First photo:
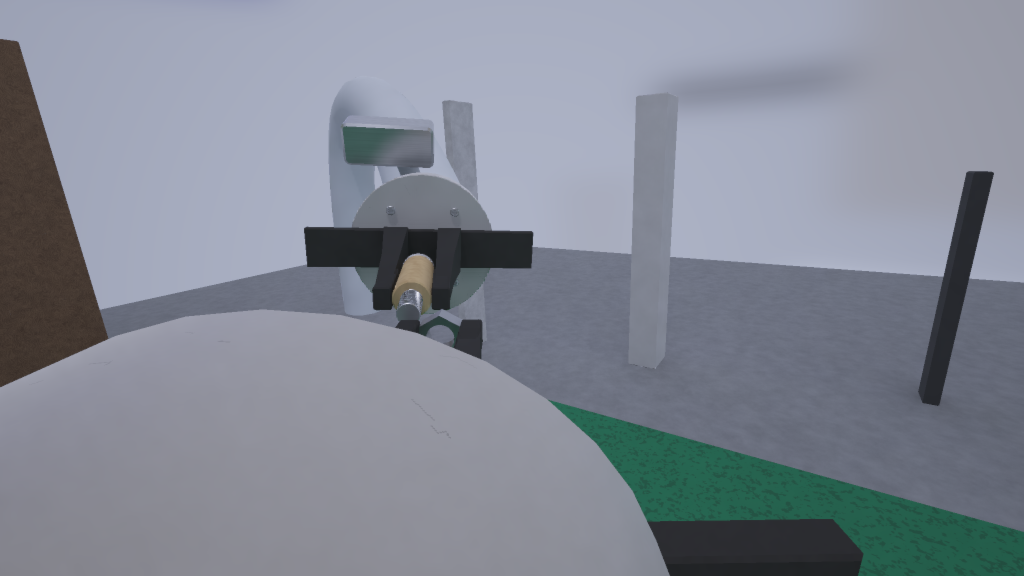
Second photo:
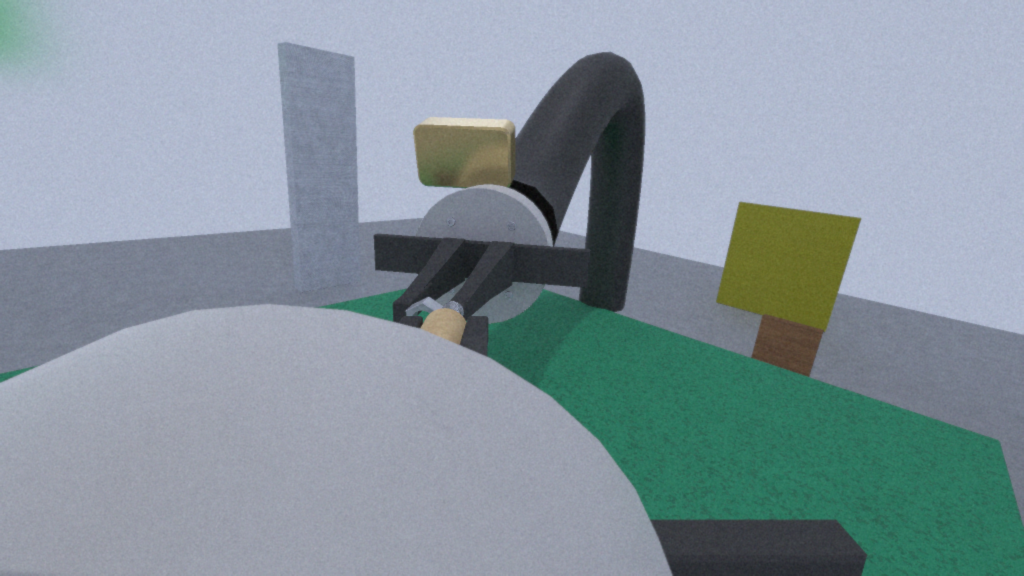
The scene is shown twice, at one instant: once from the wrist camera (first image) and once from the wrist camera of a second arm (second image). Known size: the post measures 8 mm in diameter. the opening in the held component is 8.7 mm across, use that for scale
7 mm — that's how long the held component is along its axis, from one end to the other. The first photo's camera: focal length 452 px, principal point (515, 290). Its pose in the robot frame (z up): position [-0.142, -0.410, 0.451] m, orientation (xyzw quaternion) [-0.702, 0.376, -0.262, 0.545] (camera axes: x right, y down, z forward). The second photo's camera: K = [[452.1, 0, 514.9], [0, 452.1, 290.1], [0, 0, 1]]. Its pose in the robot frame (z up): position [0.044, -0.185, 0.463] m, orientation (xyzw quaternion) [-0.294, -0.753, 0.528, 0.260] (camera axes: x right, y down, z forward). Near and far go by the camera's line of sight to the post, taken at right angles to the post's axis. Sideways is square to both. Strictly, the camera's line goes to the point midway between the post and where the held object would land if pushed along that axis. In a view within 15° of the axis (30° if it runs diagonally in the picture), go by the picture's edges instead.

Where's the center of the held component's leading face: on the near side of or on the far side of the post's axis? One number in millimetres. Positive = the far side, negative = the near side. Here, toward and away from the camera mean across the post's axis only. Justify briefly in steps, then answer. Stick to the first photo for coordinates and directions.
The first photo: leading end at (443, 330), post at (408, 314)
The second photo: leading end at (422, 322), post at (452, 311)
Let g be the gap along the axis, d the offset away from the first photo's camera, and s the offset to the right in the first photo
s ≈ 11.6 mm
In the first photo it looks 2.6 mm out along the axis: 0.34 g + 0.93 d - 0.11 s = 2.6
In the second photo it looks -7.3 mm out along the axis: 0.35 g - 0.81 d - 0.46 s = -7.3
Solving: g = 2.2 mm, d = 3.4 mm
Final answer: 3.4
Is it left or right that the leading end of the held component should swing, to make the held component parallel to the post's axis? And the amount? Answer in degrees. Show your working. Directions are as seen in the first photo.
Leading end at (443, 330)
10 mm back along its center line: (438, 342)
If it were straight, that would be at (443, 342)
The difference has a component of 4.5 px left
At about 3.34 px/mm, that's 4.5 / 3.34 = 1.3 mm
Its back end leans asin(1.3 / 10) = 7° that way, so its leading end points right
Final answer: Left, 7 degrees
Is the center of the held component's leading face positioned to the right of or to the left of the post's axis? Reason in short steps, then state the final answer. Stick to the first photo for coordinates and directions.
Leading end at (443, 330), post at (408, 314)
Gap along the axis ≈ 2.2 mm
Pushed straight on, it lands at (443, 327)
Its miss has a component of 36.4 px right
Scale that way ≈ 3.13 px/mm
Offset = 36.4 / 3.13 = 11.6 mm
Final answer: Right
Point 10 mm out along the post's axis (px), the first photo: (405, 325)
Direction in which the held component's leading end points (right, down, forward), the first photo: [-0.01, -0.28, 0.96]
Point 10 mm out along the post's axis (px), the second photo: (456, 302)
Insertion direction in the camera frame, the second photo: [0.00, 0.28, -0.96]
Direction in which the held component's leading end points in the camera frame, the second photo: [-0.14, 0.29, -0.95]
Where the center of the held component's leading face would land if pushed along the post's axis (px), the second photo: (421, 324)
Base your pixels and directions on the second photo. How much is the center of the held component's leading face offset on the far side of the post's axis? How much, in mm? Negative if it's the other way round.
9.2
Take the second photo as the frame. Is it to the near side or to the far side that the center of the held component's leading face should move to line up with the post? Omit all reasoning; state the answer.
Near side
